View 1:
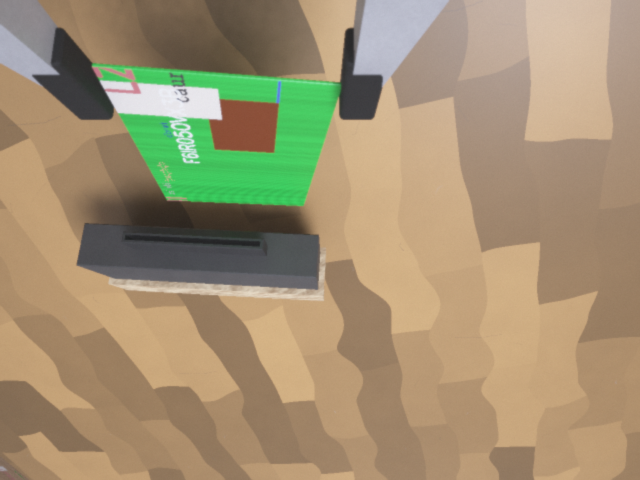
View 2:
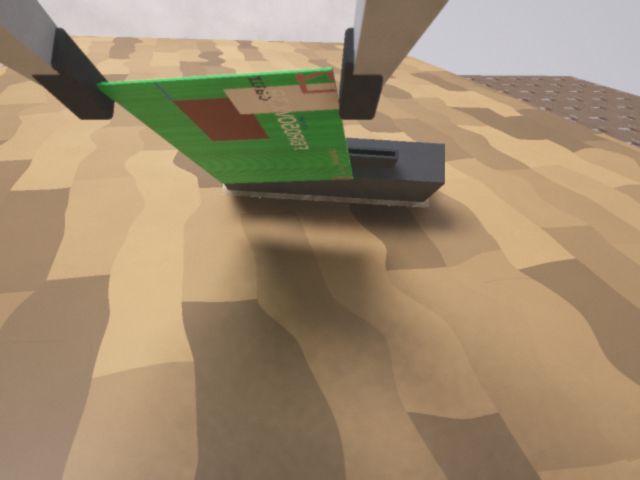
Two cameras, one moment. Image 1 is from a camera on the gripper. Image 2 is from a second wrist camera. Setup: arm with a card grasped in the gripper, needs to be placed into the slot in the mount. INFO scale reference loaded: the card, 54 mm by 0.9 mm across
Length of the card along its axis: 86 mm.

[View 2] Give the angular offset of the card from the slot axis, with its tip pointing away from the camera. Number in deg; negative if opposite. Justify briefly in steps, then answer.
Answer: Tip at [286, 180]
50 mm back along its center line: [253, 136]
If it were straight, that would be at [279, 134]
The difference has a component of 1.6 px closer to the camera
At about 3.21 px/mm, that's 1.6 / 3.21 = 0.5 mm
Its rear end leans asin(0.5 / 50) = 1° that way, so its tip points farther from the camera
Answer: 1
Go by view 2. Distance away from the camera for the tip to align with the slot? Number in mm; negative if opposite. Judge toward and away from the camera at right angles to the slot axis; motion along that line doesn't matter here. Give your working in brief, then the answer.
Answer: View 2: tip at [286, 180], slot at [330, 149]
View 1: tip at [236, 202], slot at [192, 240]
Let g be the gap along the axis, d the offset away from view 2's camera, and s the offset to the right in view 2
s ≈ -17.9 mm
In view 2 it looks -14.9 mm out along the axis: 0.34 g + 0.93 d + 0.13 s = -14.9
In view 1 it looks -3.1 mm out along the axis: 0.37 g - 0.57 d + 0.74 s = -3.1
Solving: g = 4.2 mm, d = -15.1 mm
Answer: 15.1
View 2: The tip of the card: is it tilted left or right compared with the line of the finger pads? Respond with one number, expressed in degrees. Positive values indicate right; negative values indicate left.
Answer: 7
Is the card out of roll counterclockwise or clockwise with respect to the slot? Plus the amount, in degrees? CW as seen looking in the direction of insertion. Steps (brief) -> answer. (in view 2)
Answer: Across its tip, its midline runs from [225, 182] to [349, 178]
Matched to the slot, that would run from [225, 179] to [349, 181]
So it's rolled about 3° counterclockwise
Answer: 3° counterclockwise
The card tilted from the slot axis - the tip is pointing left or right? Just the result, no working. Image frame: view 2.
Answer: Right
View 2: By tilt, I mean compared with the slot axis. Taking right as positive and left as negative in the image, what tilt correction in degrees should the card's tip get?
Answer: -9°
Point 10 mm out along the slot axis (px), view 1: [184, 234]
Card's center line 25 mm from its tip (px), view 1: [233, 178]
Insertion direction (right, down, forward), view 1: [0.02, 0.26, 0.96]
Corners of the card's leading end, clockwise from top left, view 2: [225, 181], [349, 177], [349, 179], [225, 183]
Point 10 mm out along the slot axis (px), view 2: [331, 141]
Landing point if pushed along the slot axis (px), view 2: [286, 183]
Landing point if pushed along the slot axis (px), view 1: [238, 205]
